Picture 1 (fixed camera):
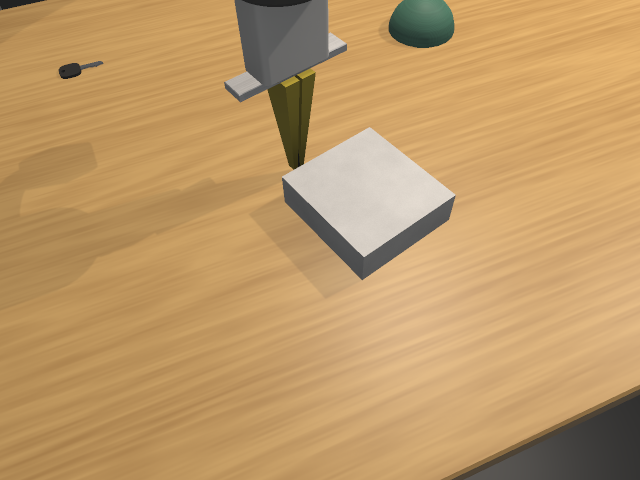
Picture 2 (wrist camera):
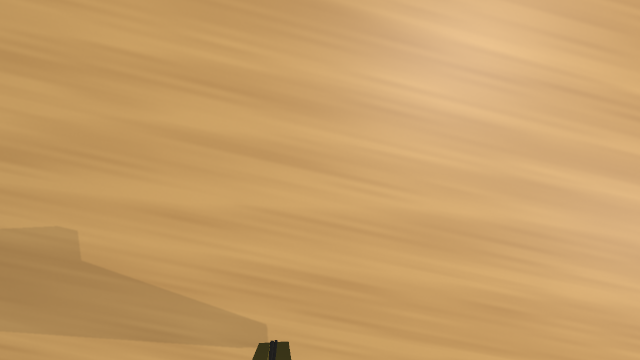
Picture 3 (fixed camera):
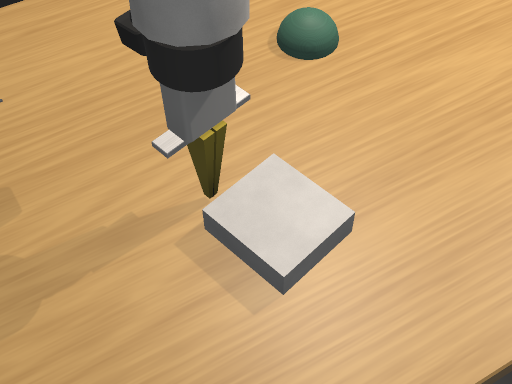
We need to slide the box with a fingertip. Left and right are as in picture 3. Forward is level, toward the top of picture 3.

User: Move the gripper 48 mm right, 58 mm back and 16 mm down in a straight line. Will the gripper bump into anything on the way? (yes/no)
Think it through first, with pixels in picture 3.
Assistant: Path of the gripper's tip: (210, 194) to (264, 257)
Height above the table: 6 mm to -10 mm
After 15 mm, a finger hits the box at (229, 188).
Answer: yes
